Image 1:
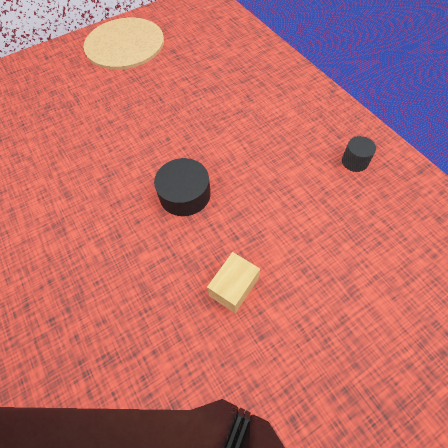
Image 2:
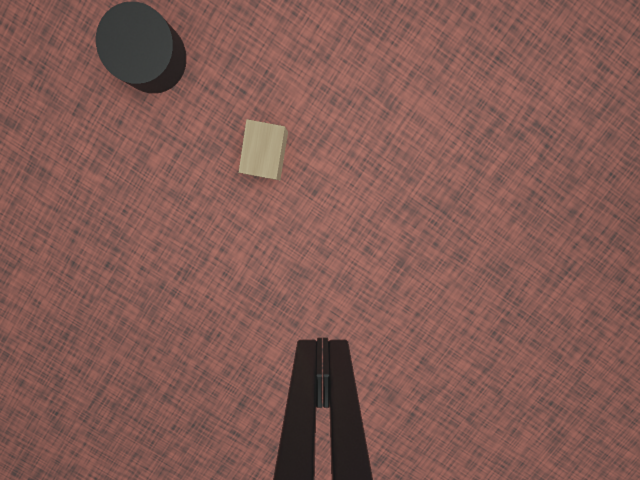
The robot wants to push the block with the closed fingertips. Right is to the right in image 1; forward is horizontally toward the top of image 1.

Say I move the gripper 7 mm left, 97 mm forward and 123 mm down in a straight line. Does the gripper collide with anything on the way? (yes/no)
yes
